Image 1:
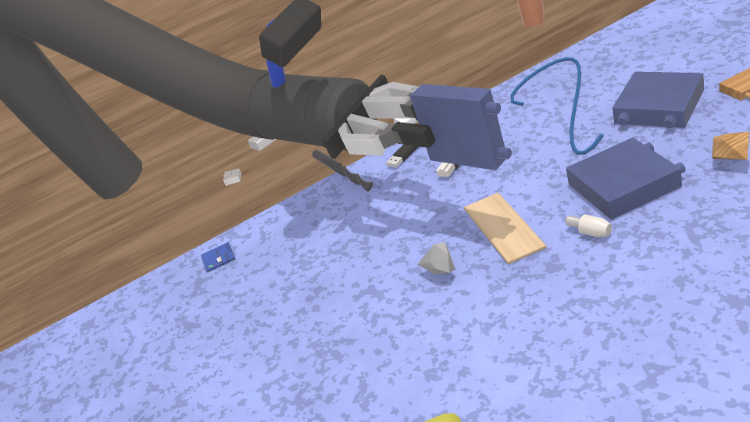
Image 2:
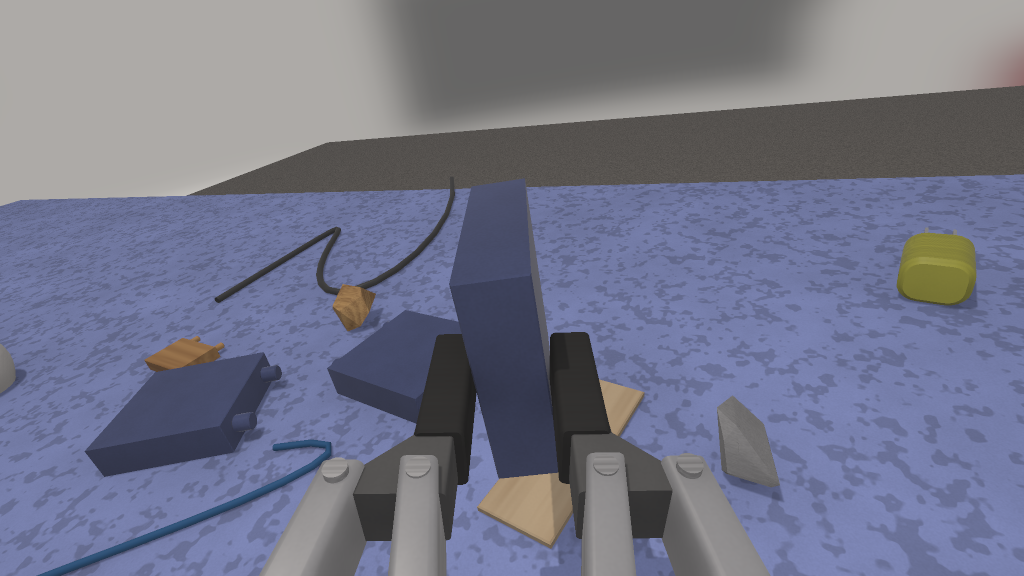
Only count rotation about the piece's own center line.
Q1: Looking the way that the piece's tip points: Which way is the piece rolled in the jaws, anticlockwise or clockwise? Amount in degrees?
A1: anticlockwise, 8 degrees
